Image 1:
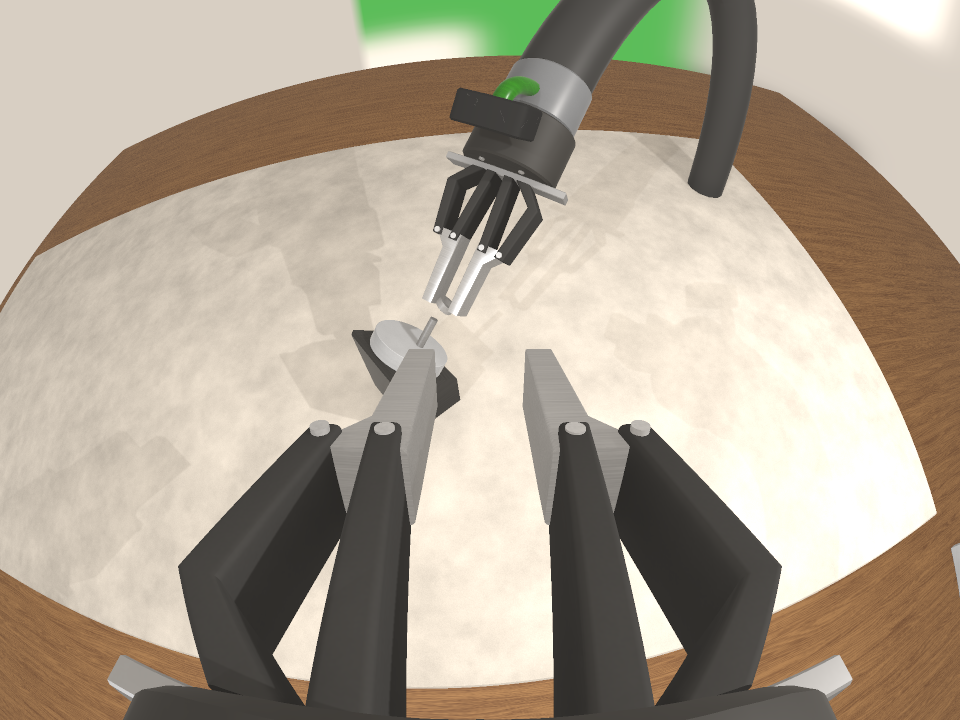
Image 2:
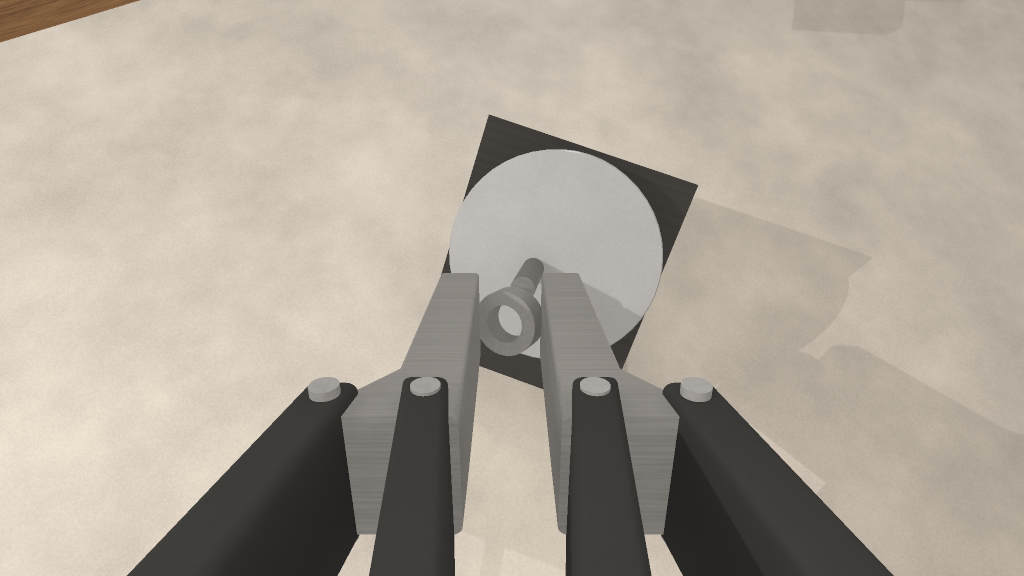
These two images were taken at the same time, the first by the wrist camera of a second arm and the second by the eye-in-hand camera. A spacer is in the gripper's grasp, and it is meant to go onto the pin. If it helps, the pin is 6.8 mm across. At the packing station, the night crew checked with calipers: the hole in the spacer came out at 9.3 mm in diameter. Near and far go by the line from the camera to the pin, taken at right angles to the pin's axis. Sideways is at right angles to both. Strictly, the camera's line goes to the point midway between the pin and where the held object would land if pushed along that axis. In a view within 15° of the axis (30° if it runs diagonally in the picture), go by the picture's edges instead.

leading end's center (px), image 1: (443, 307)
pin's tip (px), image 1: (434, 319)
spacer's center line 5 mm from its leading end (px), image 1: (447, 303)
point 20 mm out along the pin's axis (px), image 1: (445, 298)
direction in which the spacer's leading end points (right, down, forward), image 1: [-0.70, 0.58, 0.42]
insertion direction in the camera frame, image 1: [-0.49, 0.79, 0.37]
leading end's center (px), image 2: (515, 317)
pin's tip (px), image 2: (522, 289)
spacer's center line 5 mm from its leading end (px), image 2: (506, 322)
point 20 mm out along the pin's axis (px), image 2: (511, 309)
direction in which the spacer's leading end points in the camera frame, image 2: [0.44, -0.21, 0.88]
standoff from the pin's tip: 10.8 mm
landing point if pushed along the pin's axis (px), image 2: (520, 306)
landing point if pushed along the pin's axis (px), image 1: (437, 318)
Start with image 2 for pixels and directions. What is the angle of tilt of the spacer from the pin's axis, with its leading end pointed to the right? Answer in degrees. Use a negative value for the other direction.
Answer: 16
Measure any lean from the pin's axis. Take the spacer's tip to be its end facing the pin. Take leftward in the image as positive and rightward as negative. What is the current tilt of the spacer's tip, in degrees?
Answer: -16°
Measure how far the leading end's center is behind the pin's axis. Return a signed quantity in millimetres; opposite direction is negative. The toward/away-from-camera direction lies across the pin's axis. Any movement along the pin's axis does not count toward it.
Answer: 4.5
